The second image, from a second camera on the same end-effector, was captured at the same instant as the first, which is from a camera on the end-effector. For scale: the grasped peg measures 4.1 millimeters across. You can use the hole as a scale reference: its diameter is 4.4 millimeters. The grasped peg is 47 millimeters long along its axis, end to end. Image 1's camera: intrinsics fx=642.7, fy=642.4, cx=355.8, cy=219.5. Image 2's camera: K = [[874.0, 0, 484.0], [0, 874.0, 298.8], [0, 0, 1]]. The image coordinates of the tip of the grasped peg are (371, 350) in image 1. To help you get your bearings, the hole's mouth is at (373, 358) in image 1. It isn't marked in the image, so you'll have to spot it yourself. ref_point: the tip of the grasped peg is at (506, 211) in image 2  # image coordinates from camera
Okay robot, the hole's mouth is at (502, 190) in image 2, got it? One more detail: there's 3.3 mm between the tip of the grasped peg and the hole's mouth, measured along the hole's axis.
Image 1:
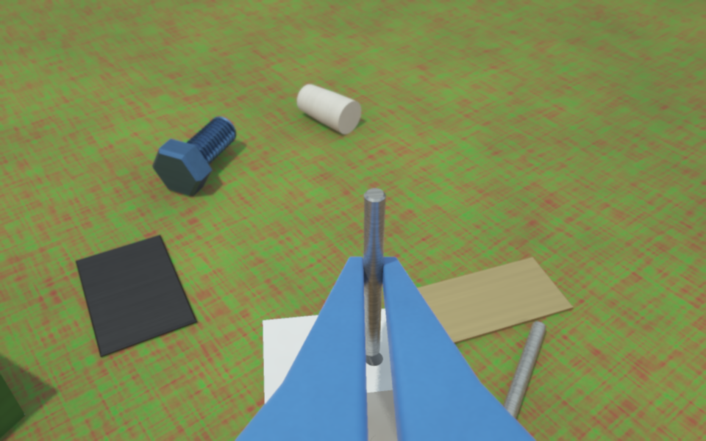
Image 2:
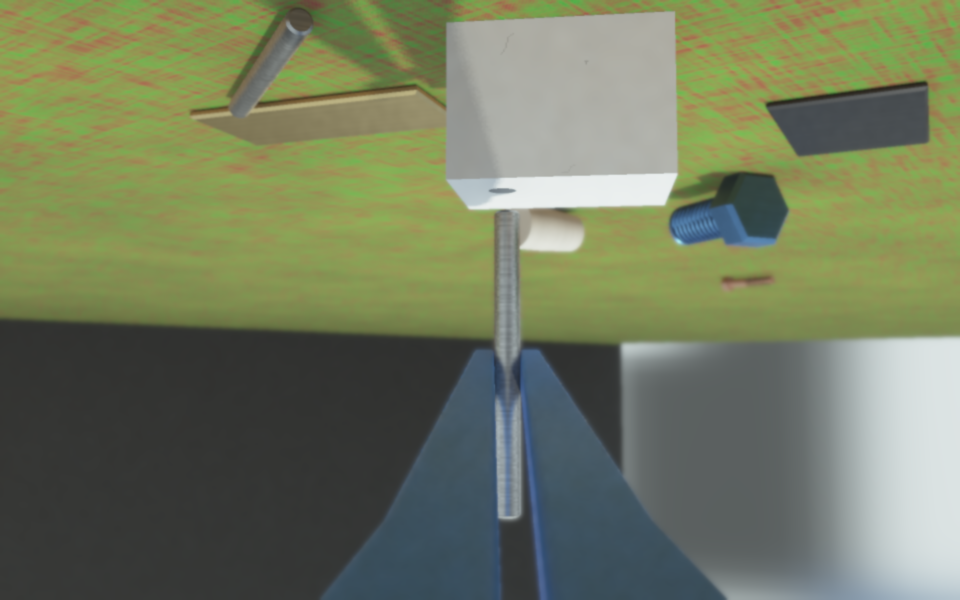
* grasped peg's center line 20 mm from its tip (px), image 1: (372, 291)
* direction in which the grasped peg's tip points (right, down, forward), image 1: [0.00, 0.76, 0.65]
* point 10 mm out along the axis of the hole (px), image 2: (502, 254)
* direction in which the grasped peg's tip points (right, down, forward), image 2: [0.00, -1.00, 0.08]
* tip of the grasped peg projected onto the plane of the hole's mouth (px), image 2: (506, 190)
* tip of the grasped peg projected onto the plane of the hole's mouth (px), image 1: (371, 358)
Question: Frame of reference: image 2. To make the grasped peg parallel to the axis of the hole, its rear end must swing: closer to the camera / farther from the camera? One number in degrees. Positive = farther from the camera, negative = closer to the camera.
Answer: 0
